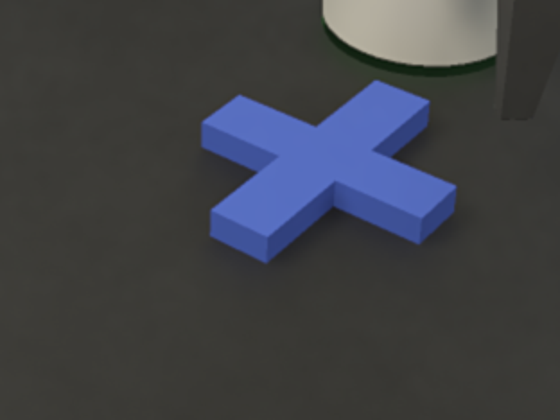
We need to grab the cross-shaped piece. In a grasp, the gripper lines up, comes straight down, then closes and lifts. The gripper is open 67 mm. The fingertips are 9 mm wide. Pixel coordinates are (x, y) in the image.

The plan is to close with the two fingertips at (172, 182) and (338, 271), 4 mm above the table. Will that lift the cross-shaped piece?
Yes
